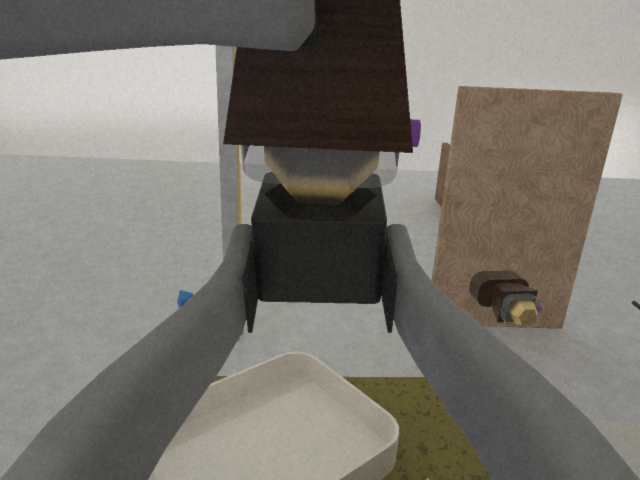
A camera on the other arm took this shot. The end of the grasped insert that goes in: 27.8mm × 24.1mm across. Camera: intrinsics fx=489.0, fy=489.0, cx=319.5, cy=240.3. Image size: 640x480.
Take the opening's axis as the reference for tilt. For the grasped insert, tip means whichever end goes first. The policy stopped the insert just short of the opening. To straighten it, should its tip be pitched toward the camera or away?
Its tip should be pitched toward the camera.
